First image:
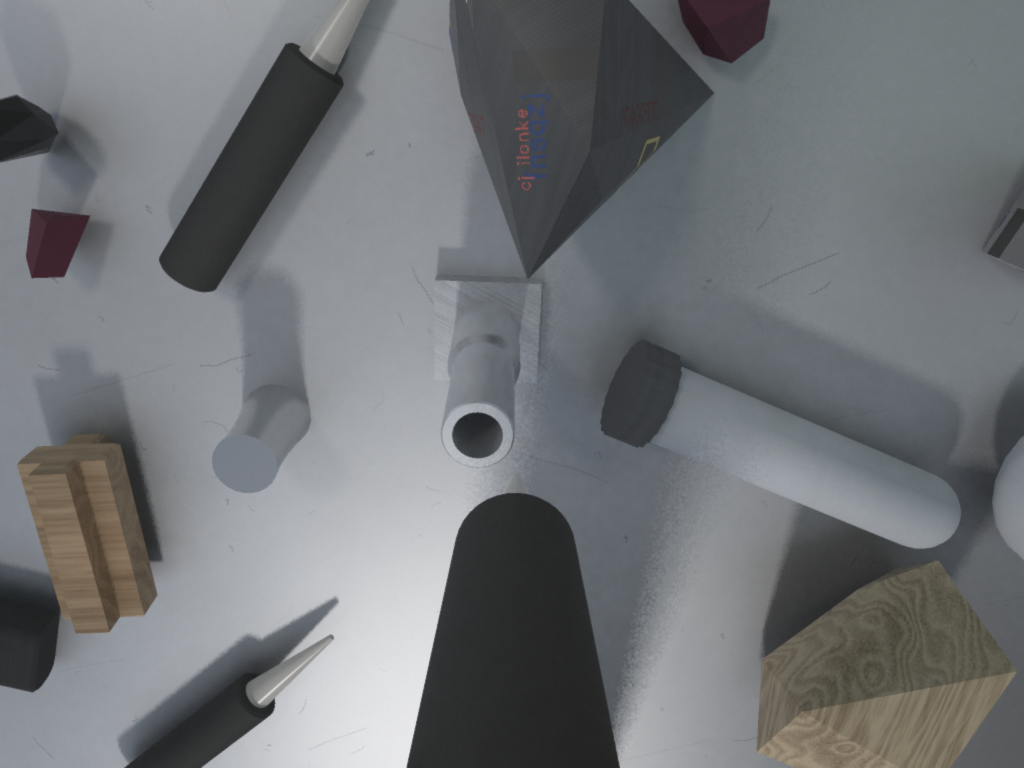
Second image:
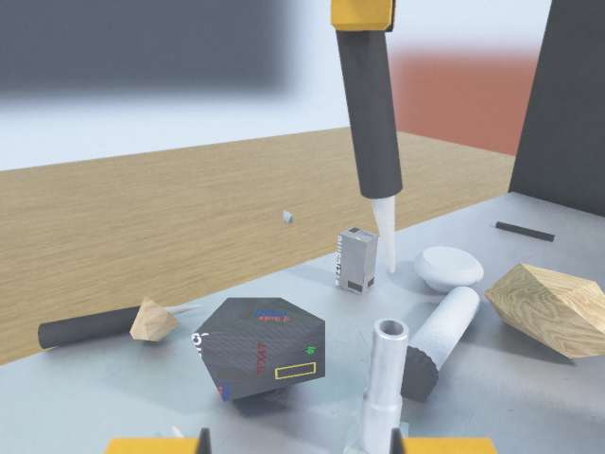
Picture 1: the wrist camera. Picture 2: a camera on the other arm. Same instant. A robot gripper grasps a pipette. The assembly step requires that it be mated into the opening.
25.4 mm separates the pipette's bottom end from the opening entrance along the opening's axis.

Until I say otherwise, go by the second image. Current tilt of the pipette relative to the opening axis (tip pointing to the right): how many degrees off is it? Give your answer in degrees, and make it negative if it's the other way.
13
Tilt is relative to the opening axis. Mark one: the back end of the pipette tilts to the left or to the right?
left
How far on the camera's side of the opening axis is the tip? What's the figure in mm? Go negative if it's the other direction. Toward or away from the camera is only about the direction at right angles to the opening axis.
-8.5
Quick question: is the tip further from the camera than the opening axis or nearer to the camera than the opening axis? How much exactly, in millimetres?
Further, 8.5 mm
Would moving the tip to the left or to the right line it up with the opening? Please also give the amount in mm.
Right, 2.6 mm
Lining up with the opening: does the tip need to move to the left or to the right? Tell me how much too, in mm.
Right, 2.6 mm
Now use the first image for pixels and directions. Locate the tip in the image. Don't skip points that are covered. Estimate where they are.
(515,478)
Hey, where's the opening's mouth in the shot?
(477,435)
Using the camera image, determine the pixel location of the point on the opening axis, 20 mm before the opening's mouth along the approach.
(473,477)
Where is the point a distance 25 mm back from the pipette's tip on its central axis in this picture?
(515,519)
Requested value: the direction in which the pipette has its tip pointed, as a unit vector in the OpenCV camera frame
[0.01, -0.16, 0.99]
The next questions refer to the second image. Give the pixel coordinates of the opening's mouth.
(391,327)
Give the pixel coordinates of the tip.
(392,271)
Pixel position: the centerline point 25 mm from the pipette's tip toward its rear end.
(385,222)
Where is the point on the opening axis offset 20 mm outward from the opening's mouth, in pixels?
(395,291)
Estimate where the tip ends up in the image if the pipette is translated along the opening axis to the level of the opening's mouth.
(387,316)
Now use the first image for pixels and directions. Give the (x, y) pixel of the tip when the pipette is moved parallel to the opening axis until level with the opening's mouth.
(515,425)
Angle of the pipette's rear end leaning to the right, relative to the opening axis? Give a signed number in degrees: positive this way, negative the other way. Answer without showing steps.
-1
